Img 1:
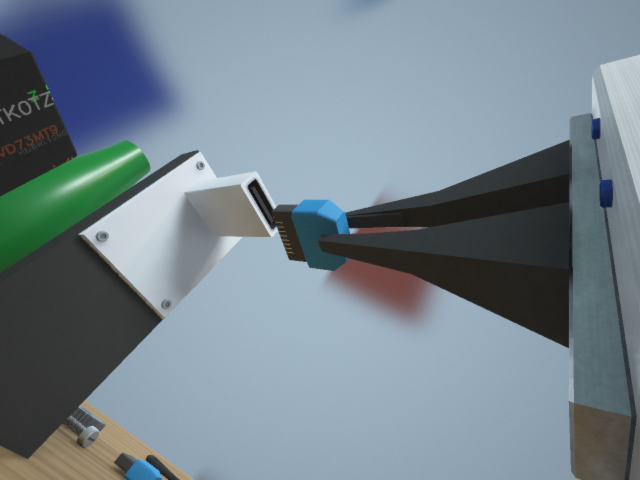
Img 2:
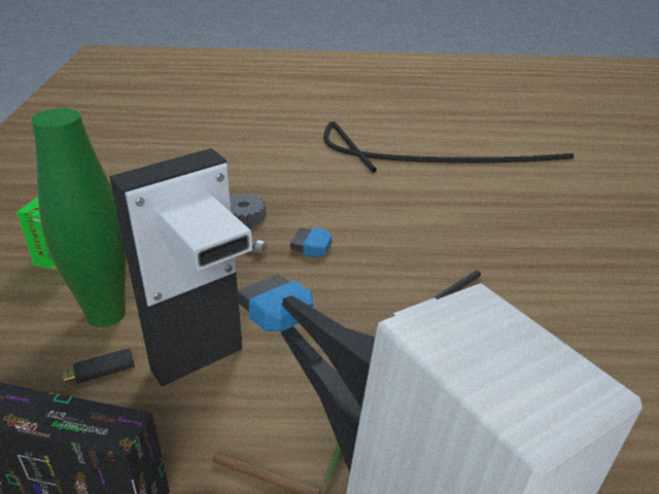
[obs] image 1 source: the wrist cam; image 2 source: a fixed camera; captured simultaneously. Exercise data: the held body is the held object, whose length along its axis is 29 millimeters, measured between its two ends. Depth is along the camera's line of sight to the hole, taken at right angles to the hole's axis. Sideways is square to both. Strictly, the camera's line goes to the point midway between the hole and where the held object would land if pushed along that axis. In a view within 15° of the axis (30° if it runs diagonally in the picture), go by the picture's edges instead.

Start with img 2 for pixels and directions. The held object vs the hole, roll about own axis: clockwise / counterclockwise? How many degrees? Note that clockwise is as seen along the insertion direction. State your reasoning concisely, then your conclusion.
Across its leading end, its midline runs from x=235, y=296 to x=278, y=279
Matched to the hole, that would run from x=236, y=299 to x=278, y=277
So it's rolled about 6° clockwise
So: 6 deg clockwise
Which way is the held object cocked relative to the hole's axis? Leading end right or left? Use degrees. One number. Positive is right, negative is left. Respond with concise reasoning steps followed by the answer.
Leading end at x=257, y=287
10 mm back along its center line: x=270, y=297
If it were straight, that would be at x=268, y=299
The difference has a component of 2.5 px right
At about 2.19 px/mm, that's 2.5 / 2.19 = 1.1 mm
Its back end leans asin(1.1 / 10) = 6° that way, so its leading end points left
So: -6
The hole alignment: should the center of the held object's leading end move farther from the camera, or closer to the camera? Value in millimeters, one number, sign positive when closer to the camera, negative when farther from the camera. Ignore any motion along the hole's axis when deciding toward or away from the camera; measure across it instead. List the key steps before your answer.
Img 2: leading end at x=257, y=287, hole at x=224, y=250
Img 1: leading end at x=284, y=233, hole at x=264, y=205
Let g be the gap along the axis, d the offset away from img 2's camera, and s the offset to the right in img 2
s ≈ -1.2 mm
In img 2 it looks 23.5 mm out along the axis: 0.67 g + 0.74 d = 23.5
In img 1 it looks 7.3 mm out along the axis: 0.69 g - 0.34 d + 0.64 s = 7.3
Solving: g = 18.9 mm, d = 14.6 mm
So: +14.6
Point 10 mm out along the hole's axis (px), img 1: x=279, y=203
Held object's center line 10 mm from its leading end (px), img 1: x=304, y=234
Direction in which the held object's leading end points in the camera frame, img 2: [-0.67, -0.40, 0.62]
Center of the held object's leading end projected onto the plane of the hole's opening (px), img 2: x=237, y=267
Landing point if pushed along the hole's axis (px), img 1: x=254, y=233
